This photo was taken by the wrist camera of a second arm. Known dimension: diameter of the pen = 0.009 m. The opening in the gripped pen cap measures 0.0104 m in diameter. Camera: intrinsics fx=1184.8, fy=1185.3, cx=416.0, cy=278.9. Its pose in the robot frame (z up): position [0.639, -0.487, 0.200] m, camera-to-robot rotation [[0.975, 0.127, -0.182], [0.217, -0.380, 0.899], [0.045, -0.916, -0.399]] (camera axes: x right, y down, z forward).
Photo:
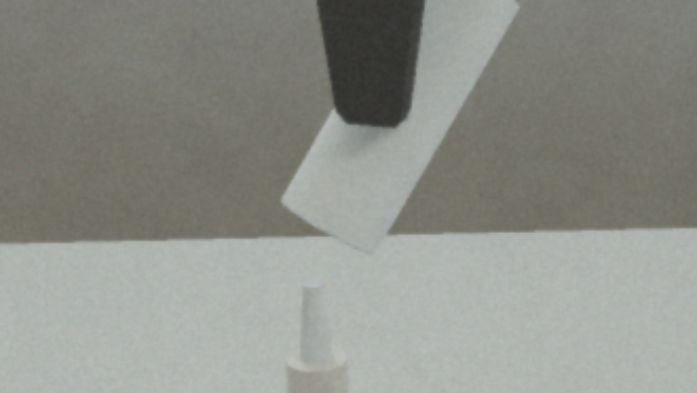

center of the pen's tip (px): [313, 283]
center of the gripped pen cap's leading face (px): [327, 228]
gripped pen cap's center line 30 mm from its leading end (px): [451, 14]
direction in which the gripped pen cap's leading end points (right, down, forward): [-0.51, 0.86, 0.09]
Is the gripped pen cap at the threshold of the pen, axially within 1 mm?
no
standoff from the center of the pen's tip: 0.0086 m
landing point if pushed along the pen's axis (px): [329, 291]
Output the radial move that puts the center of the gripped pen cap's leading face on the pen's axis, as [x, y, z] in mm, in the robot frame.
[-2.8, 2.1, -0.1]
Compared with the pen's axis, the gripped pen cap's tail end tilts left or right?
right
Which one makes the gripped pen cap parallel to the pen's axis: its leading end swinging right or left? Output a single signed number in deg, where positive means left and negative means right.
-31.9
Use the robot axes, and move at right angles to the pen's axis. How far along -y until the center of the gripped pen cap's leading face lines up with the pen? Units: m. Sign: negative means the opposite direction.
-0.0021
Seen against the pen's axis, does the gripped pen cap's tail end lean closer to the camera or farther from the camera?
farther
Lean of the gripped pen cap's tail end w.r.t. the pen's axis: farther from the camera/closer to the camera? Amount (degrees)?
farther, 14.7°
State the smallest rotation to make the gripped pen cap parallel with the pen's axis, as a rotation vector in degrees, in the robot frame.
[22, -27, 1]
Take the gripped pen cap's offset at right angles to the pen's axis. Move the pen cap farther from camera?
Yes
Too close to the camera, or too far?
Too close.
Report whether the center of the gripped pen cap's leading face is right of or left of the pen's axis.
right
